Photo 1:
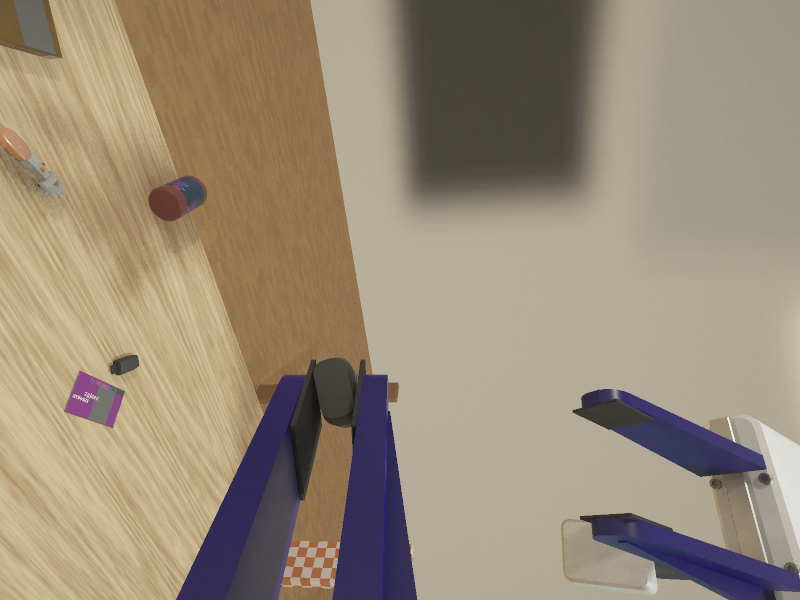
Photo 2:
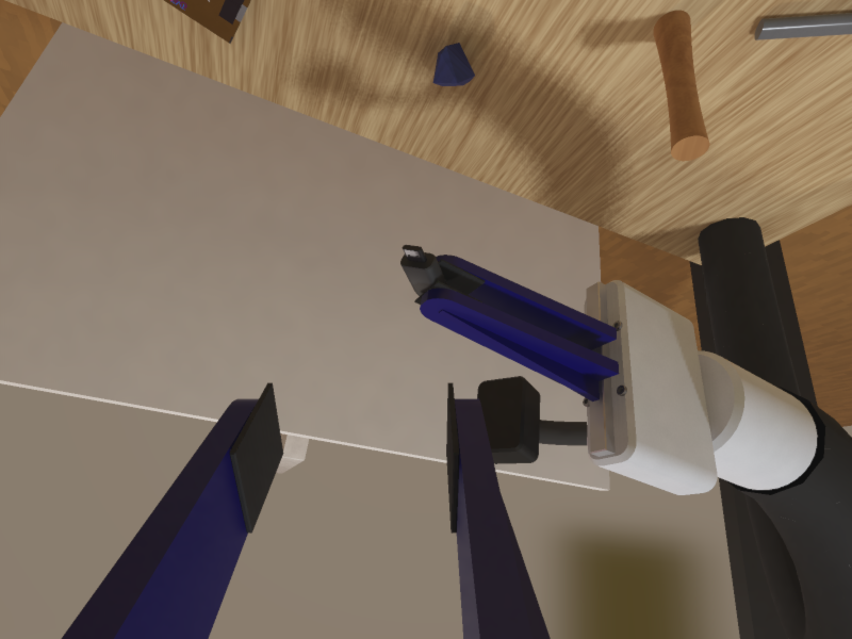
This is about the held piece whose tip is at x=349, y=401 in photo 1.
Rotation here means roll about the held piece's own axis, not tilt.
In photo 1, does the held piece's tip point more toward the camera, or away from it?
away
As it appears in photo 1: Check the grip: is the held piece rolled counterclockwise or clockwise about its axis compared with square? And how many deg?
15° counterclockwise
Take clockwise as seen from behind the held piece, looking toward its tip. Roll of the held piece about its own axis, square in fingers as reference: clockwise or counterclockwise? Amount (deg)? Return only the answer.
15° counterclockwise
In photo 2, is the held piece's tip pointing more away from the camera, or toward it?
toward
